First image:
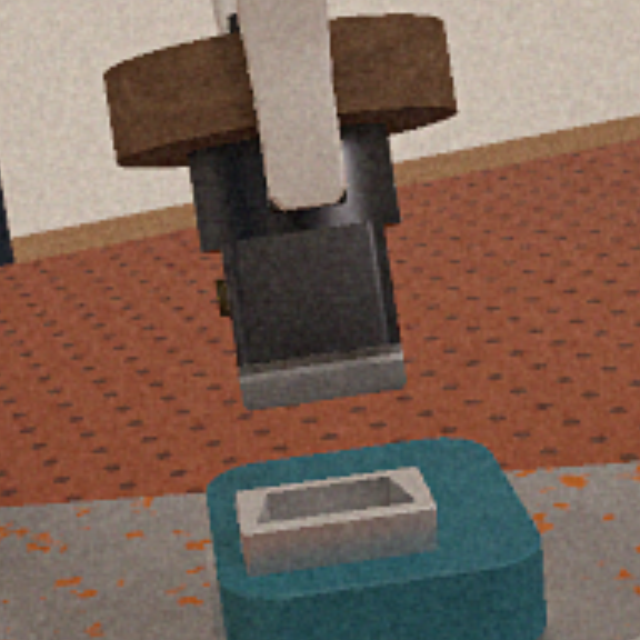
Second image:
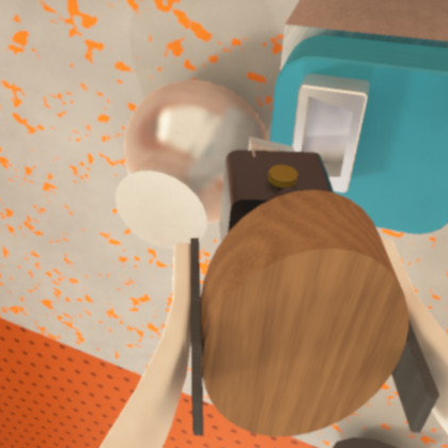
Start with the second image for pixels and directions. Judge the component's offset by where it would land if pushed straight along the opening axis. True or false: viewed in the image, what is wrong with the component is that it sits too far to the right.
False

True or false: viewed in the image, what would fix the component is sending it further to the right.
True

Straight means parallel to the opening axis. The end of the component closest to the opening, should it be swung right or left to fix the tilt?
It should be swung right.

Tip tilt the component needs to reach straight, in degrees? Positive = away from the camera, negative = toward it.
-4.4°

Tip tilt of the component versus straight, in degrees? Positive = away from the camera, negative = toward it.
+4.4°

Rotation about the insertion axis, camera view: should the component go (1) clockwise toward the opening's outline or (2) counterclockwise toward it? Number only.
2

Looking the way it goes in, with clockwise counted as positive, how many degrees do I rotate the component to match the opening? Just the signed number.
-3.4

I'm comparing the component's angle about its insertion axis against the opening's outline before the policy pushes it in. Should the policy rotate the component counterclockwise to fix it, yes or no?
Yes.
